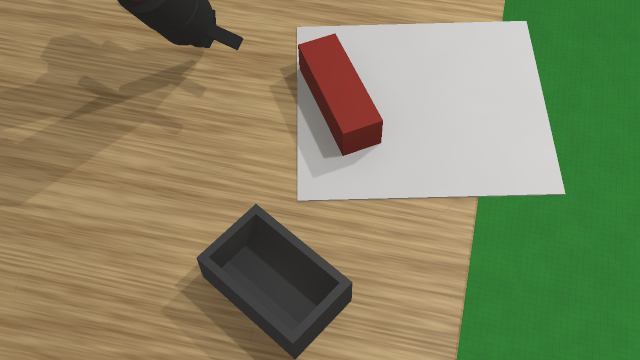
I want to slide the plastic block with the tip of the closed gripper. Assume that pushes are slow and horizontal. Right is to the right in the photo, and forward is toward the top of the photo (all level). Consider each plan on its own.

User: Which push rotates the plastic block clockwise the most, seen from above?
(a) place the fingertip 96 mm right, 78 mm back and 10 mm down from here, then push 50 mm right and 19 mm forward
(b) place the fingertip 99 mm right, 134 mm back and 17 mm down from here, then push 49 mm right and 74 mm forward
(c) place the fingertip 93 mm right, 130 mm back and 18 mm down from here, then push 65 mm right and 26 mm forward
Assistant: (a)

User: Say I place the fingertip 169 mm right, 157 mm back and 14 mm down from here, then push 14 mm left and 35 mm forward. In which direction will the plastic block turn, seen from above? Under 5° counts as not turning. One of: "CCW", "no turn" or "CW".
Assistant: no turn

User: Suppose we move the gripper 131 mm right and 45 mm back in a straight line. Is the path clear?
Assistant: No.

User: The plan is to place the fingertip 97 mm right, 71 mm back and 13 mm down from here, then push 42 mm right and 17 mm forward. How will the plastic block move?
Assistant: It slides, and turns clockwise by about 25° (seen from above).

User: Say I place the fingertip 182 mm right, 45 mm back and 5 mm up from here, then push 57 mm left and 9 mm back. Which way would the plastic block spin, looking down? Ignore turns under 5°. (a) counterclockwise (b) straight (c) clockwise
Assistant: a

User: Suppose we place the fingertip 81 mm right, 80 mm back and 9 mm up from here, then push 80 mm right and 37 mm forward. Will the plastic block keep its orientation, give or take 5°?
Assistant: No.
